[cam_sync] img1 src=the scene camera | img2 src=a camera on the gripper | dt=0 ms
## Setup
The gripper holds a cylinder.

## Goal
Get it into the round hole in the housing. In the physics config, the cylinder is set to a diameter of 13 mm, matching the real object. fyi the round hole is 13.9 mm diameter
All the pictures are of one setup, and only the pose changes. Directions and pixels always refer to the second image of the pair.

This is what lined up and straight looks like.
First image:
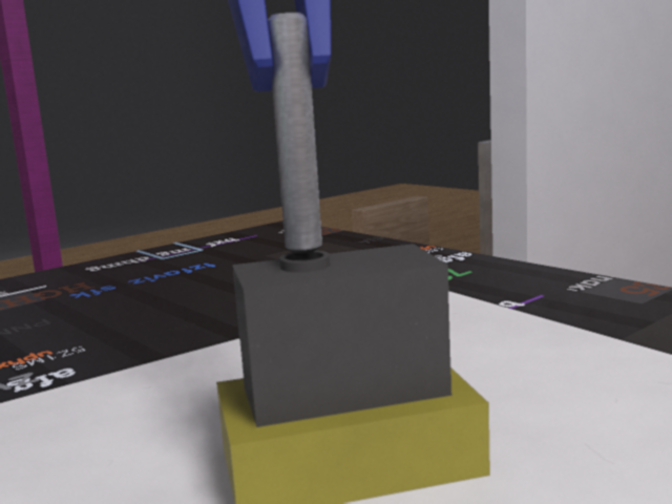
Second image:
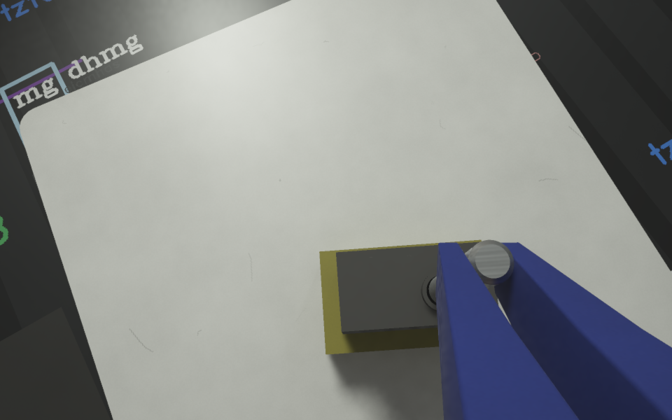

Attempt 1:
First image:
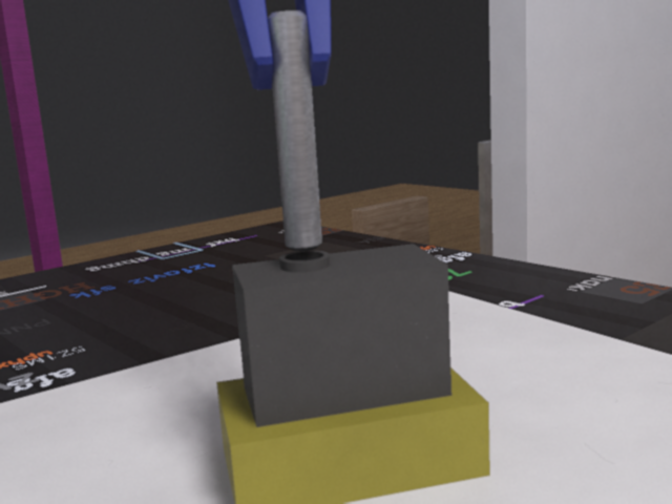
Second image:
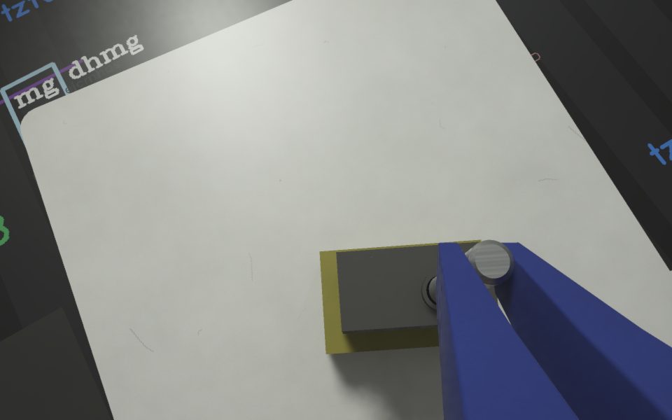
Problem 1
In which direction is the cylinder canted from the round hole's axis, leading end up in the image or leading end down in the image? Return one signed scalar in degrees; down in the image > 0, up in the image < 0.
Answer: 0

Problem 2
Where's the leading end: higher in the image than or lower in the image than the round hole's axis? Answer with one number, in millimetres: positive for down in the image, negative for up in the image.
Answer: 0

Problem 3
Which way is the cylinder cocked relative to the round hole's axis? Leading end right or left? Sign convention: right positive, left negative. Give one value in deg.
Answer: 0
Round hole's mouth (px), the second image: (442, 290)
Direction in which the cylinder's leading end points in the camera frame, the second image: [0.04, 0.25, 0.97]
